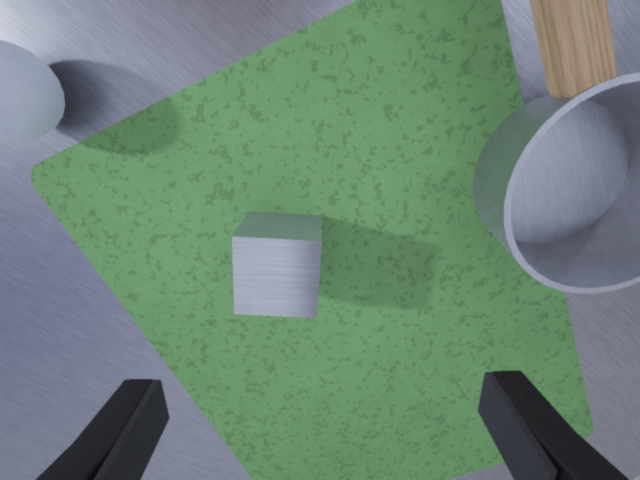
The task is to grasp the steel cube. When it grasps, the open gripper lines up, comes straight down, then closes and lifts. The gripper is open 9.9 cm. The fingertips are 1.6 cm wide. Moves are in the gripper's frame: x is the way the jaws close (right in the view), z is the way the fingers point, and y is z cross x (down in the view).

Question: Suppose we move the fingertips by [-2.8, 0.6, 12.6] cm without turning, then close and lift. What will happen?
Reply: It's held firmly, and lifts cleanly.

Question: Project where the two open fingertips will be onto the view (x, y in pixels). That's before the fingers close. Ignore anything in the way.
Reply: [202, 257] and [353, 254]

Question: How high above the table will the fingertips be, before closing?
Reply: 1.2 cm

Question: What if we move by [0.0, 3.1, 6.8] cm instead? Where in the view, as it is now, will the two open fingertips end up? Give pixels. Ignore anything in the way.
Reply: [228, 342] and [415, 338]
